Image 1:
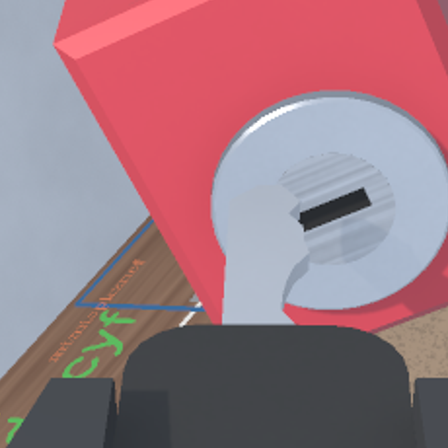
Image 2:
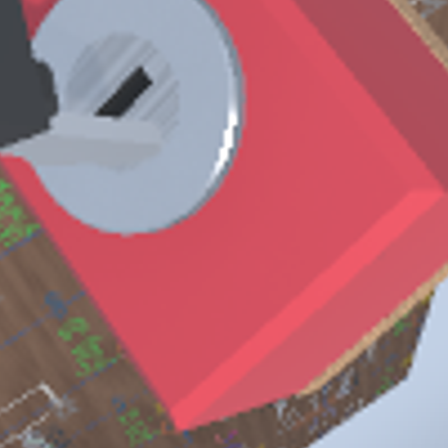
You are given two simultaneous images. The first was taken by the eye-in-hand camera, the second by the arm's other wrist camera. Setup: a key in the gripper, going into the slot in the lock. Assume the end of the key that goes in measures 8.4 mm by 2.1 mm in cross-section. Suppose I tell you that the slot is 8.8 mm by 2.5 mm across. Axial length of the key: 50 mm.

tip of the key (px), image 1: (270, 193)
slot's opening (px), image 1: (331, 210)
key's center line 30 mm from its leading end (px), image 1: (266, 373)
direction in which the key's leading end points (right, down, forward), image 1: [0.02, -0.65, 0.76]
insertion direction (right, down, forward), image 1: [0.00, -0.59, 0.80]
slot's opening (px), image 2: (120, 102)
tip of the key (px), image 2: (142, 148)
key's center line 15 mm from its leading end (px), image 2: (44, 139)
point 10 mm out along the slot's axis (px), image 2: (61, 101)
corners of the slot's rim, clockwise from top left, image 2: (139, 64), (153, 82), (100, 139), (87, 121)
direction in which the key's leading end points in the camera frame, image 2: [0.63, 0.07, 0.77]
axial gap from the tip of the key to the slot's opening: 8.6 mm
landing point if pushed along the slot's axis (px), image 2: (191, 146)
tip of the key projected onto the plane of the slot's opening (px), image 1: (269, 156)
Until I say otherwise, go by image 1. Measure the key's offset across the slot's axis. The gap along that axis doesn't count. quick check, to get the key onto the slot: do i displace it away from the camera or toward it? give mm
away from the camera, 7.2 mm
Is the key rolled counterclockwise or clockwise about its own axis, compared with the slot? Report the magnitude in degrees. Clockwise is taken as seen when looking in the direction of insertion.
clockwise, 25°
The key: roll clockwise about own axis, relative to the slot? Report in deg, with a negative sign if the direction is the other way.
25
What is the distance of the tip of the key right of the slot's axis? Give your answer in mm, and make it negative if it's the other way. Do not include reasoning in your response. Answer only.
-6.7
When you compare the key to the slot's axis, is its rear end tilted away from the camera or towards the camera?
away
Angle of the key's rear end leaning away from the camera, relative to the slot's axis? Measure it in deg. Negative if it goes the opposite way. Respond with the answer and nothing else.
4
